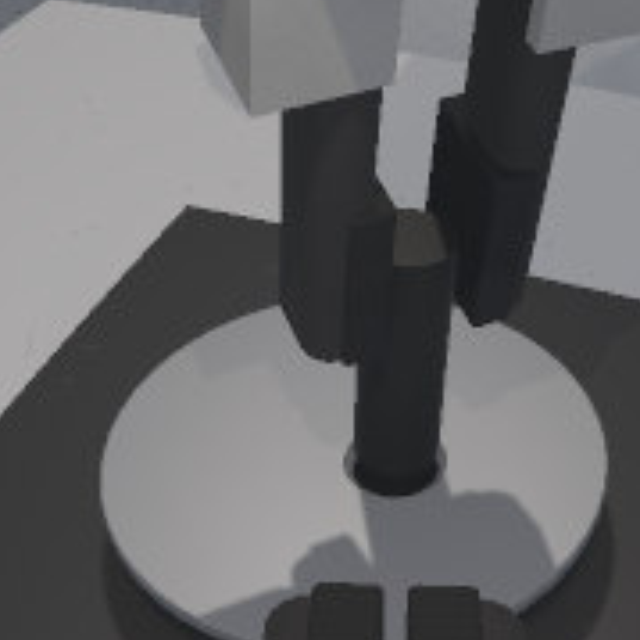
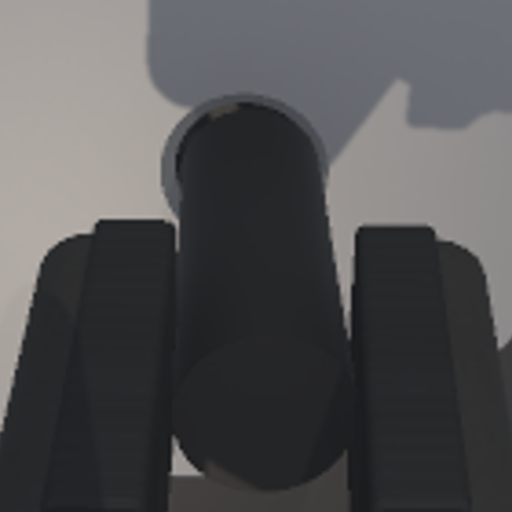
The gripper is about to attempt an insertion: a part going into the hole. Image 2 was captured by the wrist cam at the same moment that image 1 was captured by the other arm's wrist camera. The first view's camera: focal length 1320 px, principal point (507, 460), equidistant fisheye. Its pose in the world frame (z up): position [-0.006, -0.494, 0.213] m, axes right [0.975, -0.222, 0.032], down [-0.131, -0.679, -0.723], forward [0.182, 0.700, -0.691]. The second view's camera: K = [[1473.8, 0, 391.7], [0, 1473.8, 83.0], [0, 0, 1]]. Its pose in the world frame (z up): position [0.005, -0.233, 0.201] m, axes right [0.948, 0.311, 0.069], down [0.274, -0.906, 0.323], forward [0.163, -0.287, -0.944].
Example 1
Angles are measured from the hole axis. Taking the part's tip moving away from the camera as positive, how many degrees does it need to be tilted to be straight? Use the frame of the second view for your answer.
3°
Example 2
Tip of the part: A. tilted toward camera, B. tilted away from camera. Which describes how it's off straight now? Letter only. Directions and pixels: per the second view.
A
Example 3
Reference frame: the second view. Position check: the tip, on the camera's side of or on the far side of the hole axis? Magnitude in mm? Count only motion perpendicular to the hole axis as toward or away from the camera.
camera's side, 1.3 mm
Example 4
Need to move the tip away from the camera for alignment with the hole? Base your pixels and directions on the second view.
yes
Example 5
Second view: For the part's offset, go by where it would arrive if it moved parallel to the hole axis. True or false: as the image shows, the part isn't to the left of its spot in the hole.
True
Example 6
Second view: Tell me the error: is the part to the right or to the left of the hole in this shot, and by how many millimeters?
To the right, 0.8 millimeters
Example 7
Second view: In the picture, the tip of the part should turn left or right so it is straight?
right
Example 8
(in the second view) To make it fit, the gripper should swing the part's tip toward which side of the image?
Right
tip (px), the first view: (396, 445)
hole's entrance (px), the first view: (395, 460)
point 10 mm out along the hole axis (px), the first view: (394, 423)
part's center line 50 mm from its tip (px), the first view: (409, 243)
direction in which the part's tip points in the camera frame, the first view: [-0.10, 0.70, 0.71]
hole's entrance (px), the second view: (244, 172)
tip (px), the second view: (250, 172)
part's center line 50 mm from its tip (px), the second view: (265, 406)
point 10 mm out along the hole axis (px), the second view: (242, 204)
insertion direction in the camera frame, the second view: [-0.07, -0.32, 0.94]
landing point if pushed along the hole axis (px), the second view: (251, 163)
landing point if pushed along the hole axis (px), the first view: (396, 455)
